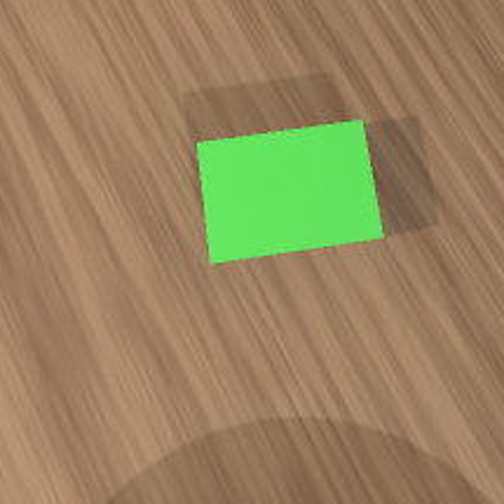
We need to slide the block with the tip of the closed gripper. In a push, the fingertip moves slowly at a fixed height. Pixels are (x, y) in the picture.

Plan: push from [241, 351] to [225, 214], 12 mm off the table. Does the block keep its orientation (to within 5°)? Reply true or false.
false
